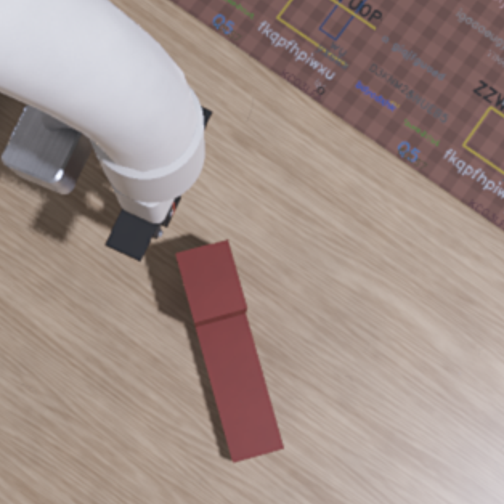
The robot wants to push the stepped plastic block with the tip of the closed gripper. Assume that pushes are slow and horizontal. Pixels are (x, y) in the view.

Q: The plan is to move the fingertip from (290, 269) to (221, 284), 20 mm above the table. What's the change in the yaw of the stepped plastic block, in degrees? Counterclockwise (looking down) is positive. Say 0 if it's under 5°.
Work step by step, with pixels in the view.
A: In the view, it goes mostly left.
The center of mass is at (222, 326).
The push's line passes above the center of mass.
Pushing left, above the center of mass, turns it counterclockwise.
Answer: 20
